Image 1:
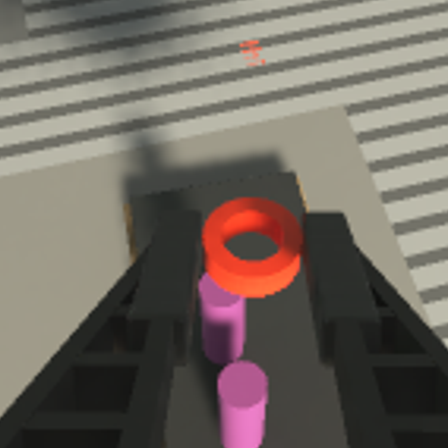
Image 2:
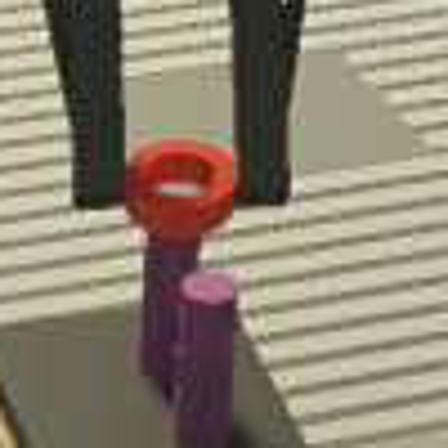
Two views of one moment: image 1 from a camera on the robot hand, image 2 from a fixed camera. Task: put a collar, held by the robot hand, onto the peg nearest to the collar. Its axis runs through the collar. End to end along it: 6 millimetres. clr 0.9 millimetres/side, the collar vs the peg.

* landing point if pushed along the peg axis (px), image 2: [174, 282]
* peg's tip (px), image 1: [222, 286]
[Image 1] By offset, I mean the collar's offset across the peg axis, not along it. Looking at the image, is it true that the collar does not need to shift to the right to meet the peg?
Yes
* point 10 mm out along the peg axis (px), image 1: [221, 260]
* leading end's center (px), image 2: [179, 204]
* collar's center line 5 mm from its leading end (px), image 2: [180, 178]
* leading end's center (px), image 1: [251, 256]
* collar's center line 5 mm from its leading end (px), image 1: [252, 239]
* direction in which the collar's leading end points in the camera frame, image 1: [-0.03, 0.65, 0.76]
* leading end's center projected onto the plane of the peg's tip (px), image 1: [250, 292]
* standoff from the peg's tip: 14 mm
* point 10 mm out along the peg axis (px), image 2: [213, 229]
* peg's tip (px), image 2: [210, 285]
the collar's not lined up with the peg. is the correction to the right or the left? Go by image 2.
to the right
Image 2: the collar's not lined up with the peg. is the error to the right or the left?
to the left
